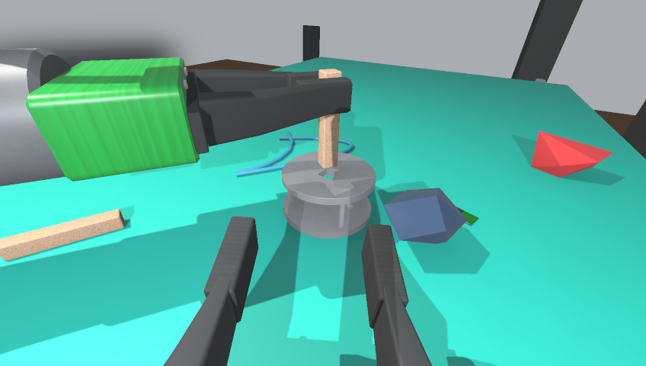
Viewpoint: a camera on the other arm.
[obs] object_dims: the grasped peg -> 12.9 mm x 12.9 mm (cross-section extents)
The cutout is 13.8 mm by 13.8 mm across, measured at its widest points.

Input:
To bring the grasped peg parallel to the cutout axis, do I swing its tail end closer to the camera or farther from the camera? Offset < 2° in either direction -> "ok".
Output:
ok

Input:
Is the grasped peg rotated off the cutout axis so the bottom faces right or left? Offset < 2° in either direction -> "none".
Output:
none

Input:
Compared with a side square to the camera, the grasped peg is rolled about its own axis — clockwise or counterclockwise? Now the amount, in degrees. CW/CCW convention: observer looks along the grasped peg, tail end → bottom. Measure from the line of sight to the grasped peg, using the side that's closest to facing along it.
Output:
Unclear from this view: somewhere between 20° counterclockwise and 51° counterclockwise. I'd look again from closer, or from another side.

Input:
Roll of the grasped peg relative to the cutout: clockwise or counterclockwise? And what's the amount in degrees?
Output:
Can't tell exactly from this view: probably between 54° clockwise and 24° clockwise. I'd look again from closer, or from another side.

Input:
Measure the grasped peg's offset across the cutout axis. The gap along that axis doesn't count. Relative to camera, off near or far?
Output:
Near

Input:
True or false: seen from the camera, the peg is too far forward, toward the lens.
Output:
True

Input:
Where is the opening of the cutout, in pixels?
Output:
(328, 173)

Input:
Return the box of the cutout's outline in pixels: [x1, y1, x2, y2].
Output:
[317, 168, 339, 179]

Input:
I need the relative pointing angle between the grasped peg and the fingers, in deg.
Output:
90

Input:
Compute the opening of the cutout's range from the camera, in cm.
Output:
24.4 cm

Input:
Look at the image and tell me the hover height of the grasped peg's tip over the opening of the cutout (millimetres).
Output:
11

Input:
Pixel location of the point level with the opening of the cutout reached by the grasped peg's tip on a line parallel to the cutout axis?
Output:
(327, 176)

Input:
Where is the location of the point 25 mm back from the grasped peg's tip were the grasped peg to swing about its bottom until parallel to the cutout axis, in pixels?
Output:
(328, 136)

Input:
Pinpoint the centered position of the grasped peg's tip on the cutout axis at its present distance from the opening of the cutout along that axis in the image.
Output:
(329, 162)
